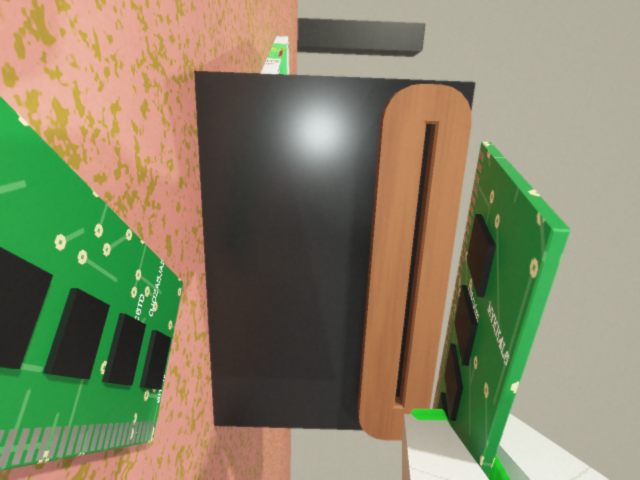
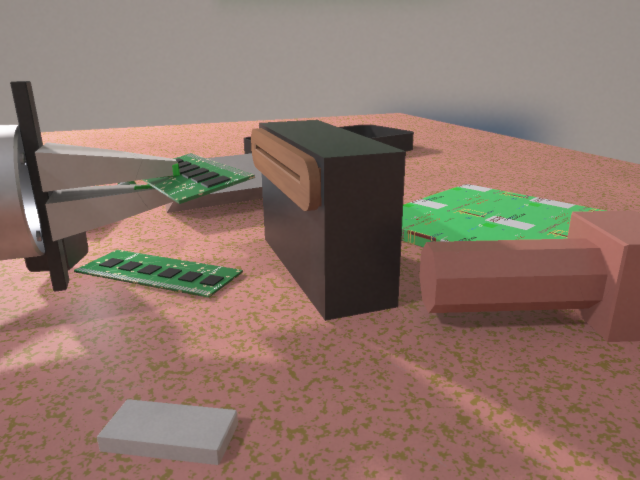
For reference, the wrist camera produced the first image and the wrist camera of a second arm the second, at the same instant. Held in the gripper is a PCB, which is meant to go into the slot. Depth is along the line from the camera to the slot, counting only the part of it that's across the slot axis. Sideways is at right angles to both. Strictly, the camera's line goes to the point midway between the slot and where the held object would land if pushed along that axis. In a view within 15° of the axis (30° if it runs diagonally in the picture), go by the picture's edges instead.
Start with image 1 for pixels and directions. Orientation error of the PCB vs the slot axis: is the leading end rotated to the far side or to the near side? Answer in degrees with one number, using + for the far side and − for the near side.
-4
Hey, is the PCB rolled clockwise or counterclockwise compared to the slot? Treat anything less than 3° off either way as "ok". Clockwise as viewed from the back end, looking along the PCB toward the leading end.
ok
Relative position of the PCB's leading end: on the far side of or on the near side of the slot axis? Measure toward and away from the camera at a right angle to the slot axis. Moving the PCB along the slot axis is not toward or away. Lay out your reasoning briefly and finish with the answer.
Image 1: leading end at (448, 341), slot at (413, 281)
Image 2: leading end at (218, 163), slot at (273, 160)
Let g be the gap along the axis, d the offset away from image 1's camera, and s the offset to the right in image 1
s ≈ -0.4 mm
In image 1 it looks 15.7 mm out along the axis: 0.45 g + 0.89 d = 15.7
In image 2 it looks 28.2 mm out along the axis: 0.97 g - 0.22 d + 0.09 s = 28.2
Solving: g = 29.7 mm, d = 2.6 mm
Answer: Far side
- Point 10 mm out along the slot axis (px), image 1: (421, 295)
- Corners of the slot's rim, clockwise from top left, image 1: (426, 128), (435, 129), (402, 403), (395, 403)
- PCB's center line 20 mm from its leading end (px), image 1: (459, 416)
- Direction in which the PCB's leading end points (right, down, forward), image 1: [0.19, -0.46, 0.87]
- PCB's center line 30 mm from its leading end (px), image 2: (162, 181)
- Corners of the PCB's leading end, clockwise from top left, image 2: (192, 153), (252, 173), (253, 177), (193, 155)
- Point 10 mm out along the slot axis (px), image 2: (255, 162)
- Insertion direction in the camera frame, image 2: [0.94, -0.13, 0.32]
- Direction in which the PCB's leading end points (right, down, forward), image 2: [0.83, -0.36, 0.42]
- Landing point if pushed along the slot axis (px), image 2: (274, 159)
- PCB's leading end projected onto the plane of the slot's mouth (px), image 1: (416, 288)
